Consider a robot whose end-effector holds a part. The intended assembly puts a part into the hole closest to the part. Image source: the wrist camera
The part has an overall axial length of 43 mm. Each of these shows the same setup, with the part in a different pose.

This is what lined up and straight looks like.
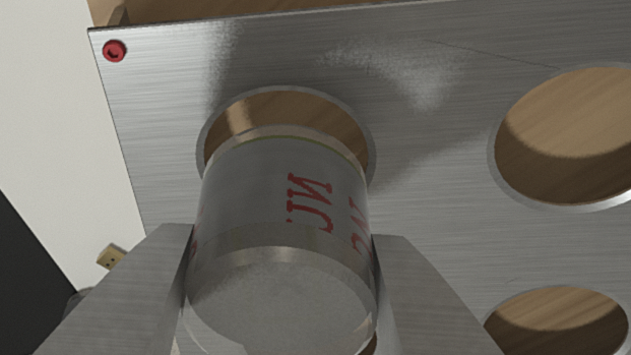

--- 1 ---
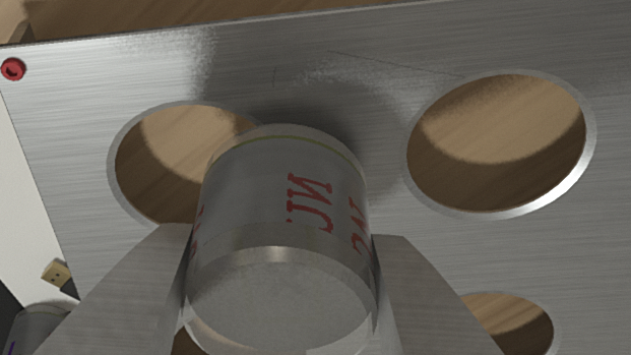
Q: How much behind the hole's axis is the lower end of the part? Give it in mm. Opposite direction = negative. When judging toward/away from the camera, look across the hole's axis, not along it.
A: -2
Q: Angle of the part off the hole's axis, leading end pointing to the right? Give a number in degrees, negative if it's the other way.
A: 3
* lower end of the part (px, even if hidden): (284, 184)

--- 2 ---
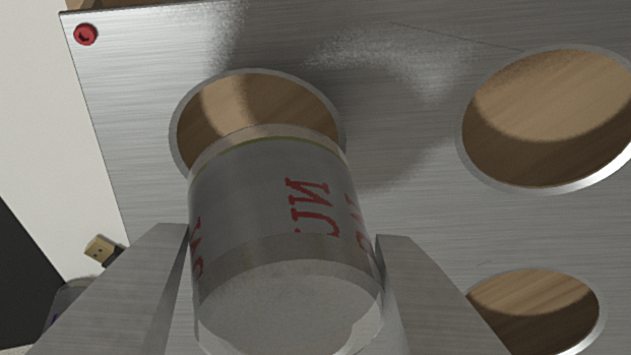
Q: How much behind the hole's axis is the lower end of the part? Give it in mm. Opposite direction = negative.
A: 0
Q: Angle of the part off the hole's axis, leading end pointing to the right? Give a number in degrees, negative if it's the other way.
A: -10
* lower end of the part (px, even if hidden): (267, 179)

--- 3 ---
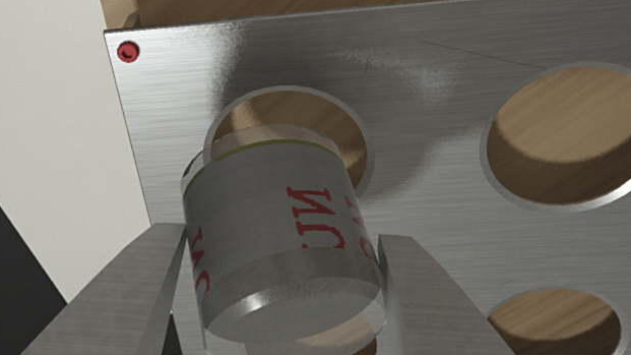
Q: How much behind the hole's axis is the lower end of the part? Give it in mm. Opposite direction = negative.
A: -8
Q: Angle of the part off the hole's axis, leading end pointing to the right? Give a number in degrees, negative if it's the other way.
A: -15
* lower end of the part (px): (260, 173)

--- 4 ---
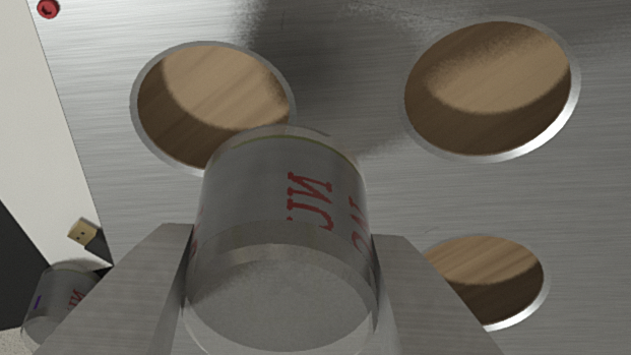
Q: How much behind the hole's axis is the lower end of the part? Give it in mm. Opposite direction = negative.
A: 0
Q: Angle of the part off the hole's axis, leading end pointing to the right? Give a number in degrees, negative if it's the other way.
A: 0
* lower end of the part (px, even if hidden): (283, 184)

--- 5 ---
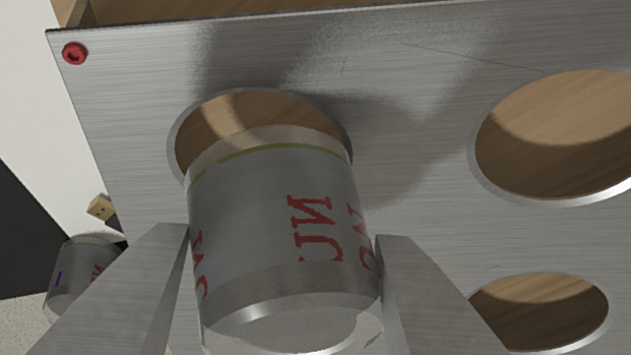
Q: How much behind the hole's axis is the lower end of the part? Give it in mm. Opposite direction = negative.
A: -2
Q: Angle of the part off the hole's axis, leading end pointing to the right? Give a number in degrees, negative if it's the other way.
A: -12
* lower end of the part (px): (266, 169)

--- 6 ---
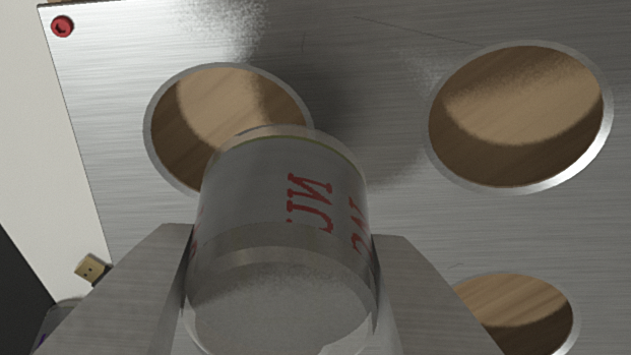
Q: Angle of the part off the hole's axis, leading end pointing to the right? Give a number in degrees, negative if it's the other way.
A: -1
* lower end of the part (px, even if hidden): (284, 184)

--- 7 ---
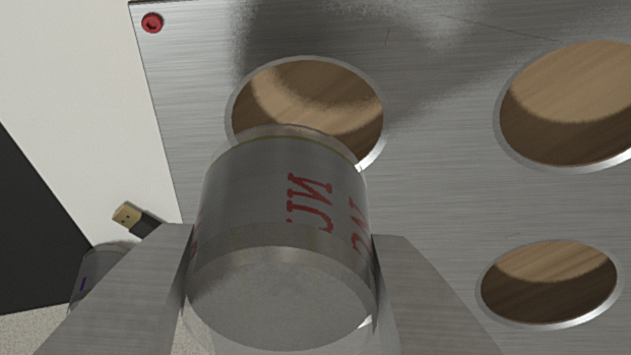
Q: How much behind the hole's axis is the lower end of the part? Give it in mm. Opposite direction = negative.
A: -4
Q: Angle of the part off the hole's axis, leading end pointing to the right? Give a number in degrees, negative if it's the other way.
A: 0
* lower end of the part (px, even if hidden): (284, 184)
